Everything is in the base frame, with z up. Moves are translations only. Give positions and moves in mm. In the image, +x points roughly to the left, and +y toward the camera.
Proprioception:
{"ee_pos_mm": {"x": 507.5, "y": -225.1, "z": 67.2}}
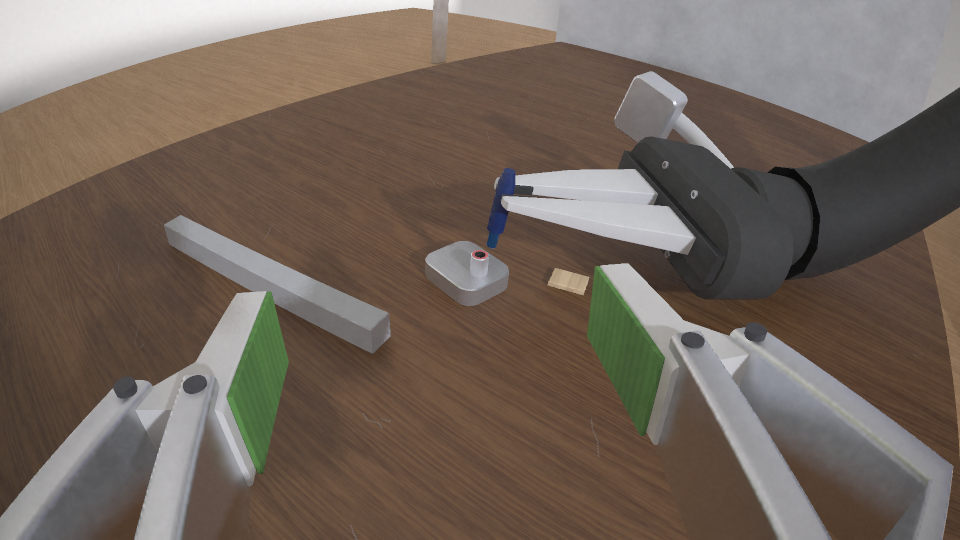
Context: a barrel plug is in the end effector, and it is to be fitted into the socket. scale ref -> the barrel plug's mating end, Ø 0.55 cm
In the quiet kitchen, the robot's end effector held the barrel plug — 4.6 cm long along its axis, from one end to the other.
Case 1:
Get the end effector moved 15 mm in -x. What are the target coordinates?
{"x": 492.5, "y": -225.1, "z": 67.2}

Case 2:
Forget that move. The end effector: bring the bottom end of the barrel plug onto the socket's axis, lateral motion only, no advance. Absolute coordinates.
{"x": 512.2, "y": -232.4, "z": 67.2}
